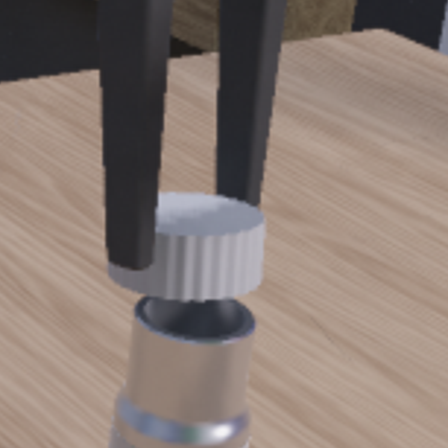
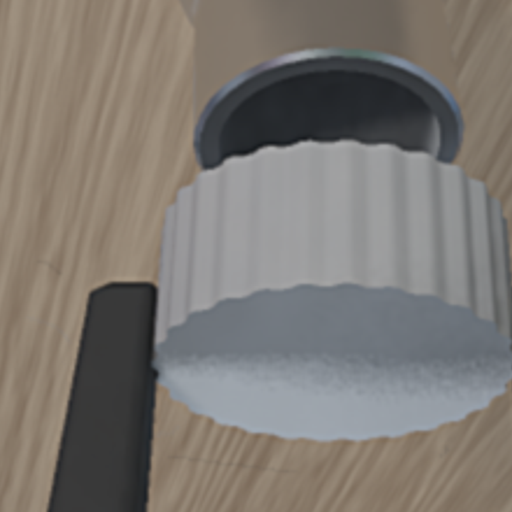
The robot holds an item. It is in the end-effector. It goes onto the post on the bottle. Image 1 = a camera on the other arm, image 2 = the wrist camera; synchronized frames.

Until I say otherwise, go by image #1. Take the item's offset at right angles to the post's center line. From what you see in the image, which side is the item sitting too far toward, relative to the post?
The left

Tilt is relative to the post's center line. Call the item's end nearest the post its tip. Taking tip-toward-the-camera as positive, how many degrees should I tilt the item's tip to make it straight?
-7 degrees

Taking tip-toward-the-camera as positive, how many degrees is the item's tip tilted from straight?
7 degrees

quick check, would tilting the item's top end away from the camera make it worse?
yes

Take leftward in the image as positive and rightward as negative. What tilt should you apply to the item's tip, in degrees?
4°

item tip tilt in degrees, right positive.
4

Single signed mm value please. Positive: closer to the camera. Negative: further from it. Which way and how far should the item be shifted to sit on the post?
2.0

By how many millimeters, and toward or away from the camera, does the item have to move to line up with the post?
2.0 mm toward the camera.
